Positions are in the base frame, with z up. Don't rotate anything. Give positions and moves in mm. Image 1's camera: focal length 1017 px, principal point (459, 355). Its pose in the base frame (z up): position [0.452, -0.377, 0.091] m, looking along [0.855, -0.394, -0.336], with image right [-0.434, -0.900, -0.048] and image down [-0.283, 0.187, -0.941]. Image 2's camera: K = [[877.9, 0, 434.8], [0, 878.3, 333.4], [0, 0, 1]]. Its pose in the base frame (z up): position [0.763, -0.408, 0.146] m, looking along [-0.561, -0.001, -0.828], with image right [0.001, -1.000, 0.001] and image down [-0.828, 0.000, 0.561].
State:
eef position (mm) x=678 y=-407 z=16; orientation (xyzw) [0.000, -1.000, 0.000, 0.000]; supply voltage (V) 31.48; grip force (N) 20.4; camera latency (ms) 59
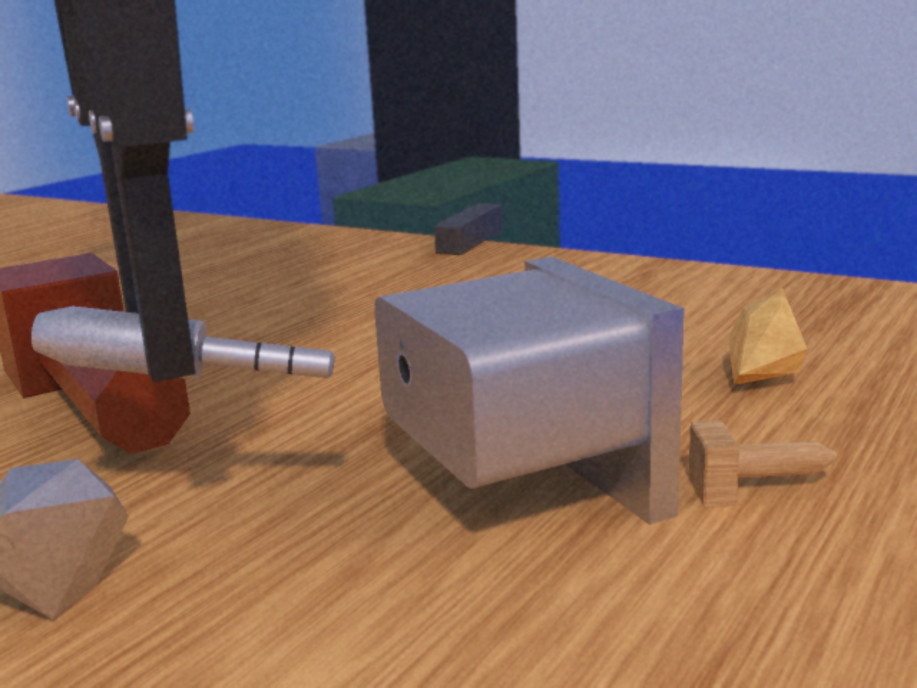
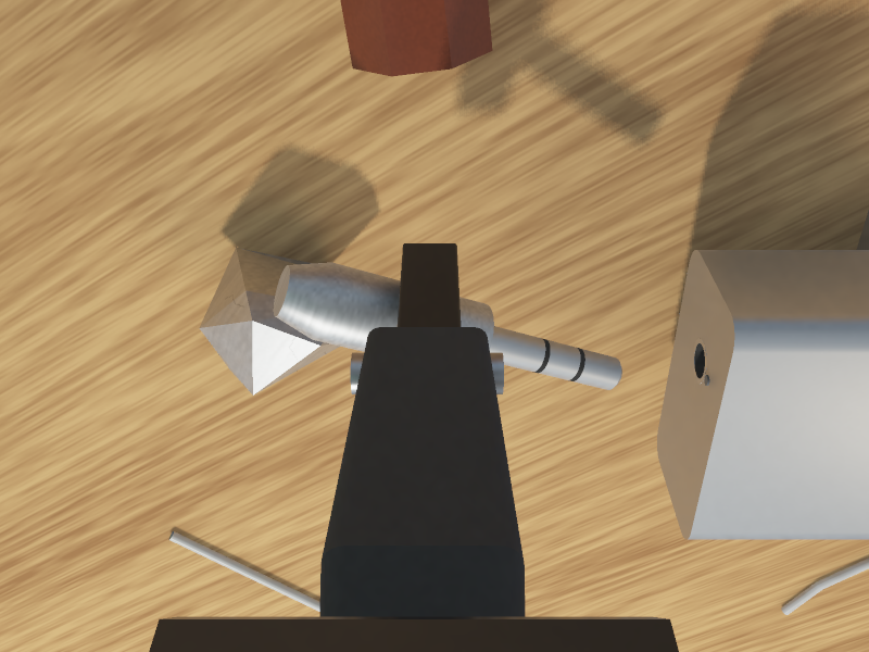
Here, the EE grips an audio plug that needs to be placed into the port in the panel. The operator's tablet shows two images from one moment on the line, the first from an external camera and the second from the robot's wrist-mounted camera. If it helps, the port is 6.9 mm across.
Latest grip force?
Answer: 20.4 N

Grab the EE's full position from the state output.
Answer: x=678 y=-407 z=16

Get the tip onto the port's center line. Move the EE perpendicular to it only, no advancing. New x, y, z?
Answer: x=678 y=-407 z=11
